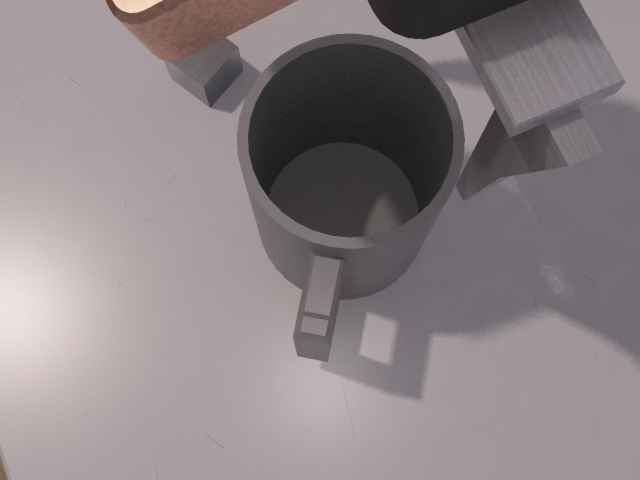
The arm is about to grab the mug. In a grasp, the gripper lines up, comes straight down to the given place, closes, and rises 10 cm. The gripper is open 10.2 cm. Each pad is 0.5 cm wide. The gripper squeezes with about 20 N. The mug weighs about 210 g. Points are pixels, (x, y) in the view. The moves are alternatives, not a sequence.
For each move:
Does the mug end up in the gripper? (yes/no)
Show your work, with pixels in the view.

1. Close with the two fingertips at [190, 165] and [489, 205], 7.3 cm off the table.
Way in: clear.
The fingers overlap it by 2.3 cm from their tips.
Width at the pads: 6.9 cm
Once gripped, the pads press on it about 10° from head-on.
Weight: about 210 g
Center of mass: [341, 204], 0.4 cm horizontally from the middle of where it's gripped
The pads can hold that.
Answer: yes

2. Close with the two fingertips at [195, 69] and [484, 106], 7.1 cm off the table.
Way in: clear.
The fingers overlap it by 2.5 cm from their tips.
They meet a corner or a slope.
That's too steep for friction to hold.
Answer: no
